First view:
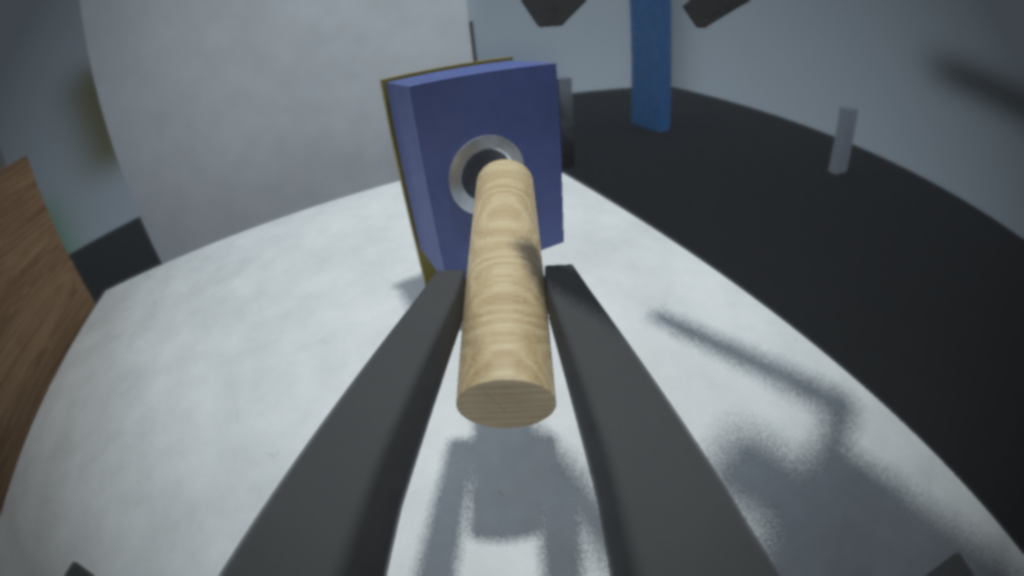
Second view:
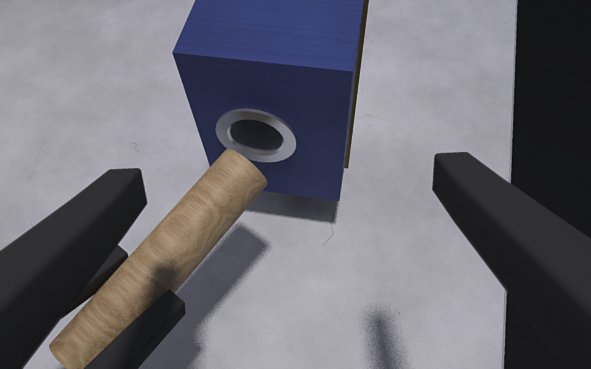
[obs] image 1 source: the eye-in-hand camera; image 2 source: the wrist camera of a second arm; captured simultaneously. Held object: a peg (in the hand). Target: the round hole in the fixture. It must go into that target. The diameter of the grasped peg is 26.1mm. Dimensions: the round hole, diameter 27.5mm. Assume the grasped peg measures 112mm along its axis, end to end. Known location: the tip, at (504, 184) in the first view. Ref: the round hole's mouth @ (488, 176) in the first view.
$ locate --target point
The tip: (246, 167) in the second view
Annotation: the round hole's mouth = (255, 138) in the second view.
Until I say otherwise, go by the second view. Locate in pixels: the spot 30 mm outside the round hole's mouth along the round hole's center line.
(242, 188)

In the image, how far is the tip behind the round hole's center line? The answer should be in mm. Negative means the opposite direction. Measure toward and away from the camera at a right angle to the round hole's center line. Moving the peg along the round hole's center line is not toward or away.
-1.1

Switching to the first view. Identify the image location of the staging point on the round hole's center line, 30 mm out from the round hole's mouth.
(517, 194)

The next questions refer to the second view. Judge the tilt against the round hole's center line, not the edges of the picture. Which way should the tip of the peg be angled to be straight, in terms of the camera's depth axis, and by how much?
Away from the camera, 16°

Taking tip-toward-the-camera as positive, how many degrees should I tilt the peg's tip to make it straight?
-16 degrees

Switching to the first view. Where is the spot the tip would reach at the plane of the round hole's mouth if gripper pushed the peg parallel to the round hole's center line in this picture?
(487, 174)

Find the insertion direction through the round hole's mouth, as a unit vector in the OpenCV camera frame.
[-0.48, -0.48, 0.73]

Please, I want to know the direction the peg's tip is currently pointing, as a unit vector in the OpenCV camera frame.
[-0.02, -0.70, 0.72]

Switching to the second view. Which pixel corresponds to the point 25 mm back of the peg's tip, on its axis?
(212, 206)

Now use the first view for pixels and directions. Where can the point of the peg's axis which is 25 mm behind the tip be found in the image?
(505, 214)

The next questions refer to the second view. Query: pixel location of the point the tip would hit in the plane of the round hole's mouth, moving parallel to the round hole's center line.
(254, 137)

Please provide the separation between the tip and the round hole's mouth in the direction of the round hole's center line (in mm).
18.6
